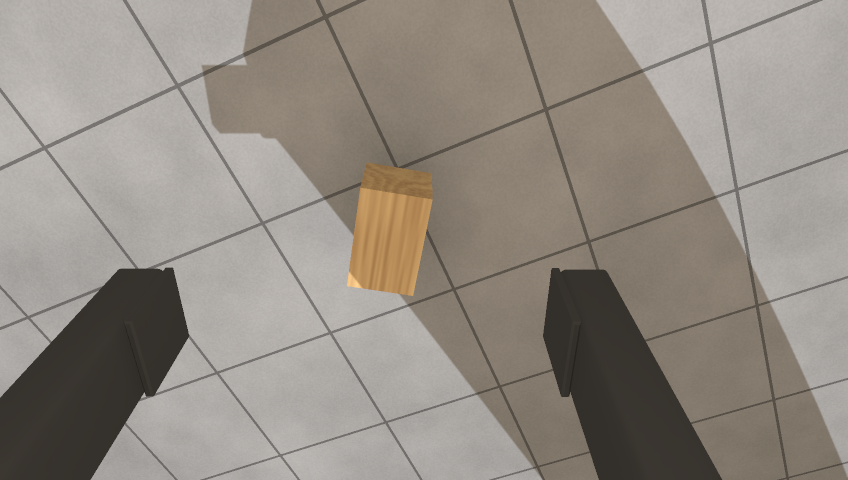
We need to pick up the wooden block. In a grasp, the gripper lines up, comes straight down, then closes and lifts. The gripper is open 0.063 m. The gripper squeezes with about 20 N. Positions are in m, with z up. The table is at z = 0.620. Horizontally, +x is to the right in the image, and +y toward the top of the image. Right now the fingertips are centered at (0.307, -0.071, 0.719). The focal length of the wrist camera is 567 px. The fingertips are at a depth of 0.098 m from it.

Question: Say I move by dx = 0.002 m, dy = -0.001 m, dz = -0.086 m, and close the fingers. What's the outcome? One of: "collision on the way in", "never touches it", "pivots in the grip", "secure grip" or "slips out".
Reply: never touches it

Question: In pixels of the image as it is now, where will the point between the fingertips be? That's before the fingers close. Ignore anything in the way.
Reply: (395, 145)
